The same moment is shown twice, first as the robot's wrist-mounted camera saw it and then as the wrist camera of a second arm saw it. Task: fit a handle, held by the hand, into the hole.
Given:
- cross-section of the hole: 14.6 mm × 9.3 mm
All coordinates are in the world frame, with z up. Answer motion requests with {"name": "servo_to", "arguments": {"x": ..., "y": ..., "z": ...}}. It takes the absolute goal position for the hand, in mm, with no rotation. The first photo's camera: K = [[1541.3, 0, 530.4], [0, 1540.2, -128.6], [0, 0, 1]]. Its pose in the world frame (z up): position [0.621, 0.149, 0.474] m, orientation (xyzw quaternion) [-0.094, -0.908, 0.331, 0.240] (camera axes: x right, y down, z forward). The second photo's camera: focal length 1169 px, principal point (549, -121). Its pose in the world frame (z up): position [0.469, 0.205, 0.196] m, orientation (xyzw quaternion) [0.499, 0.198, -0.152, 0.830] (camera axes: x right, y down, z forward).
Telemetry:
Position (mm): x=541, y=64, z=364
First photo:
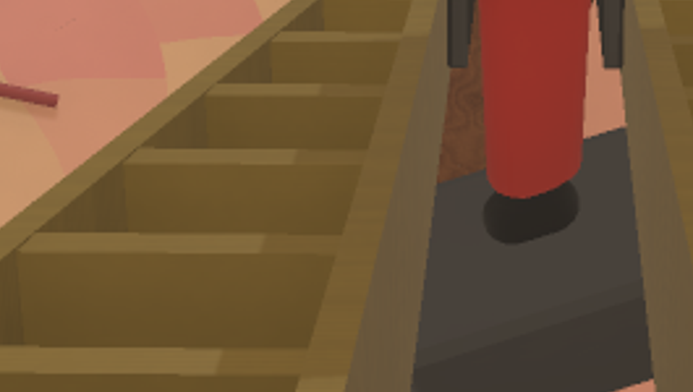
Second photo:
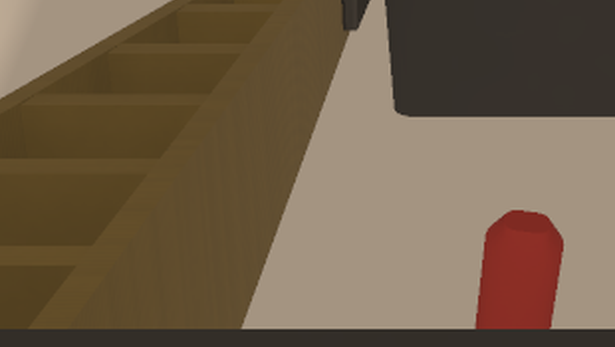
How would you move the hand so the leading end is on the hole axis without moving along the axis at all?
{"name": "servo_to", "arguments": {"x": 541, "y": 55, "z": 364}}
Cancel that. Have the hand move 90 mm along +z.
{"name": "servo_to", "arguments": {"x": 541, "y": 64, "z": 454}}
